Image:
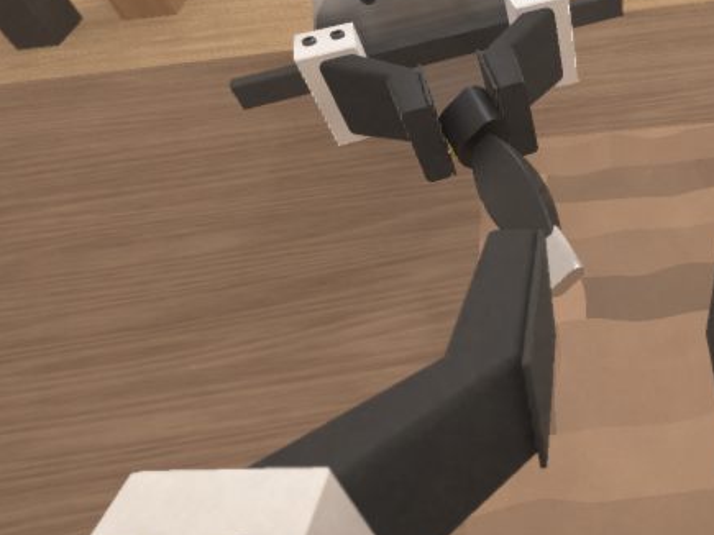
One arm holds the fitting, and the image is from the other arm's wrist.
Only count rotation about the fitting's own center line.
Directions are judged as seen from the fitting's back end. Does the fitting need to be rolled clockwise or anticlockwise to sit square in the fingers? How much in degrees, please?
anticlockwise, 31°
